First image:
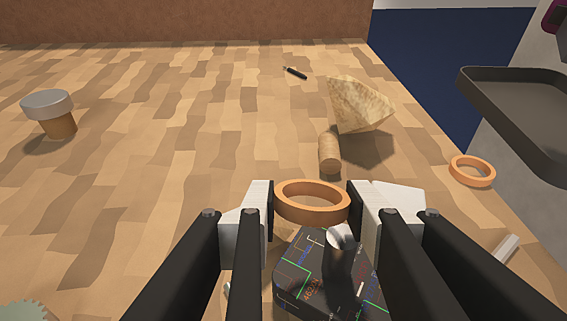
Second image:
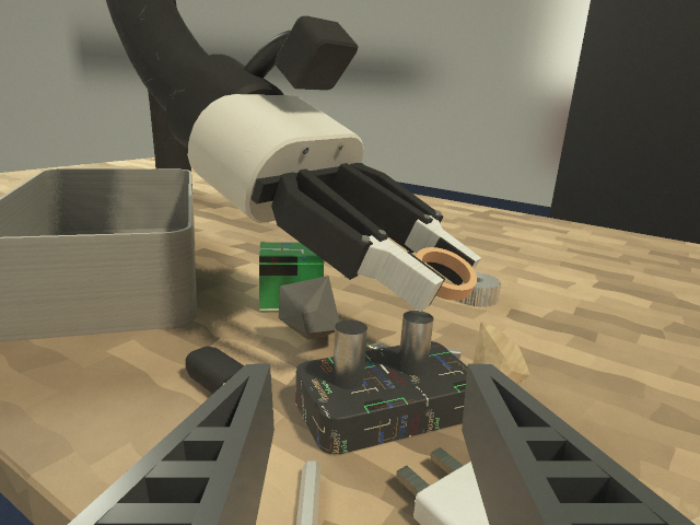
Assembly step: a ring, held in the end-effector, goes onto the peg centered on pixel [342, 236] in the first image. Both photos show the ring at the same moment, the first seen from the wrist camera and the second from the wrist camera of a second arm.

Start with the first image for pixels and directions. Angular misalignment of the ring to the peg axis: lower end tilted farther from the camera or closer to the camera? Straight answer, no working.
Closer

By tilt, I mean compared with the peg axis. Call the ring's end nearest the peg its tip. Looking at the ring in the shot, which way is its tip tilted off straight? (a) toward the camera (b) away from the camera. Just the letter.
a

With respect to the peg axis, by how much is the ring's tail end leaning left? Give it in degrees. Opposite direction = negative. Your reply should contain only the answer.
-1
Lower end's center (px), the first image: (310, 208)
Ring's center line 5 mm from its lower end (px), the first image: (311, 198)
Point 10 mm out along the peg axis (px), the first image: (345, 223)
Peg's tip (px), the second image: (418, 317)
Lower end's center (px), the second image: (440, 278)
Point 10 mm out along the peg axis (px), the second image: (420, 300)
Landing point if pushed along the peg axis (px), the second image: (437, 308)
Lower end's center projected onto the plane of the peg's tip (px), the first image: (308, 232)

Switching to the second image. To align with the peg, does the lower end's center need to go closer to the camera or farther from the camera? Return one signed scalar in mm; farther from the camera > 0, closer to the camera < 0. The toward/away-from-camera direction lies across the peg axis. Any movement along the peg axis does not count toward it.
-14.7

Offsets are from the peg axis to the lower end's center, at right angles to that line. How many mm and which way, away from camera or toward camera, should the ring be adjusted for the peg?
14.7 mm toward the camera.

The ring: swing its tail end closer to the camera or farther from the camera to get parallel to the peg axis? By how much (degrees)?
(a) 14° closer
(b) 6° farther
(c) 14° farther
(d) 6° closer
c

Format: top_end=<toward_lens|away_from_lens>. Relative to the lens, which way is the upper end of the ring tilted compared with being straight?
top_end=toward_lens
